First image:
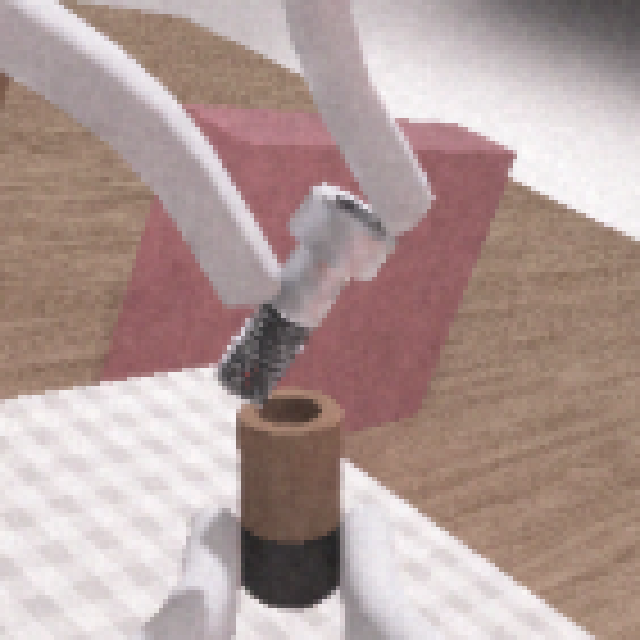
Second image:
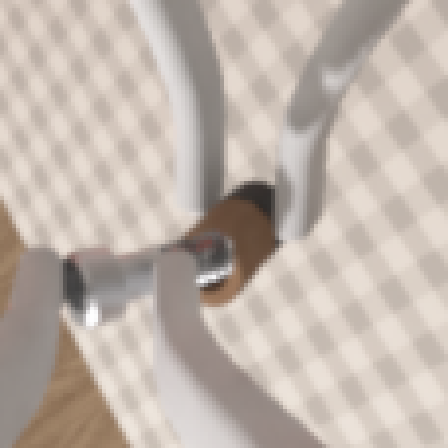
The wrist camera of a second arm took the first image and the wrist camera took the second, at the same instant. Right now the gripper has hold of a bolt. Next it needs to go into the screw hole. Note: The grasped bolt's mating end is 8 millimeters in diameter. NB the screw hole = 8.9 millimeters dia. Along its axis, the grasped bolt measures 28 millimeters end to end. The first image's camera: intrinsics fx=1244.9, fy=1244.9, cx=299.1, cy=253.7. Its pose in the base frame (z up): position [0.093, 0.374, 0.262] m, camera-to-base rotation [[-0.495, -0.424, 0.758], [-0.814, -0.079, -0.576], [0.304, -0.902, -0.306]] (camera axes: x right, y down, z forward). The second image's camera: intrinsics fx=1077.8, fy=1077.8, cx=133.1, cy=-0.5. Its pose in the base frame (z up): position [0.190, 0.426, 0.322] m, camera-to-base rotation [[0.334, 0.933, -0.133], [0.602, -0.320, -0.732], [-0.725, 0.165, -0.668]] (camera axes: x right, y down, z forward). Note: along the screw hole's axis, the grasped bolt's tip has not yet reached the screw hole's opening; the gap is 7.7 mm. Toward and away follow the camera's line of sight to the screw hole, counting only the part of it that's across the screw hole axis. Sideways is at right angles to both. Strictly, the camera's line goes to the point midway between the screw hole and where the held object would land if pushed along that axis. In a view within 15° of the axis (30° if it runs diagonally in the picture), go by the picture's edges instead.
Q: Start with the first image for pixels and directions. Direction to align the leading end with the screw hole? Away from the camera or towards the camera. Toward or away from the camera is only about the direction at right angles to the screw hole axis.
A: away
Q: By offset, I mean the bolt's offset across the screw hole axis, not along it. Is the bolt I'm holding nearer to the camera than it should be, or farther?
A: It's nearer than it should be.
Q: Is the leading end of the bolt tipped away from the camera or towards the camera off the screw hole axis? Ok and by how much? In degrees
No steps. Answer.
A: 0 degrees
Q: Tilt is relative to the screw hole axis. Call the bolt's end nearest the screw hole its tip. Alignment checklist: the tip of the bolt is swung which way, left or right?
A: left
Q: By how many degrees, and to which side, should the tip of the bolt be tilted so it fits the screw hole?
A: 33° to the right
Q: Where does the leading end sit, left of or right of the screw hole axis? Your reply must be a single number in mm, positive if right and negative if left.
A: -7
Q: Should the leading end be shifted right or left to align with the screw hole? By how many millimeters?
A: 7 mm right
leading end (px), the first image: (239, 387)
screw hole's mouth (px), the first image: (289, 410)
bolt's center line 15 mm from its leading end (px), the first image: (301, 294)
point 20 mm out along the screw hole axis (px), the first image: (287, 273)
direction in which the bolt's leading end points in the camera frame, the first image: [-0.53, 0.80, 0.26]
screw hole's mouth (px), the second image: (204, 269)
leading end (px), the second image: (222, 252)
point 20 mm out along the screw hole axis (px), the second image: (154, 321)
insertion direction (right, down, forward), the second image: [0.48, -0.21, 0.85]
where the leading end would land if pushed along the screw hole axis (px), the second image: (239, 234)
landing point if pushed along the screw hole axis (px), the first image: (240, 441)
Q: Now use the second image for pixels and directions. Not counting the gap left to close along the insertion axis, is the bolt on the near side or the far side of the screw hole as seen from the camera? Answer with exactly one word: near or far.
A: near
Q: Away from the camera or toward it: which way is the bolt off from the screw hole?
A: toward
